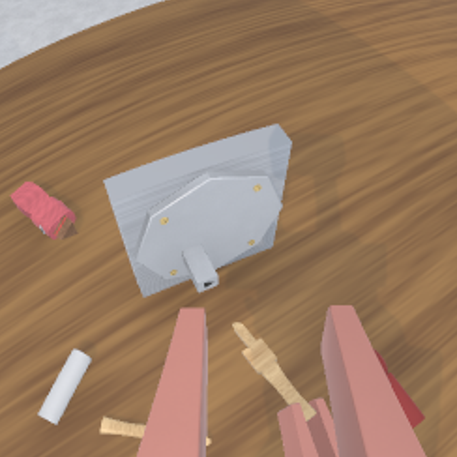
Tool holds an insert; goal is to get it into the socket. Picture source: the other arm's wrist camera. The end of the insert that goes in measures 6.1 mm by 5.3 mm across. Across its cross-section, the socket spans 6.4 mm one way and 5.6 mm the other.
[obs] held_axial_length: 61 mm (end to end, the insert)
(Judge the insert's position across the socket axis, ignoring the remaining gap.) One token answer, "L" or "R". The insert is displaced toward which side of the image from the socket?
R

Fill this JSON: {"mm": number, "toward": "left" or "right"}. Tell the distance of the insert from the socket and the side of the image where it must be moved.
{"mm": 2.7, "toward": "left"}

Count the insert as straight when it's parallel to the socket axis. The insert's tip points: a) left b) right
a

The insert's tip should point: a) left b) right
b

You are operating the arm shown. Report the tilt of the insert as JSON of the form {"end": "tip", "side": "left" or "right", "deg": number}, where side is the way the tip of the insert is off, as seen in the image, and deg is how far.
{"end": "tip", "side": "left", "deg": 11}
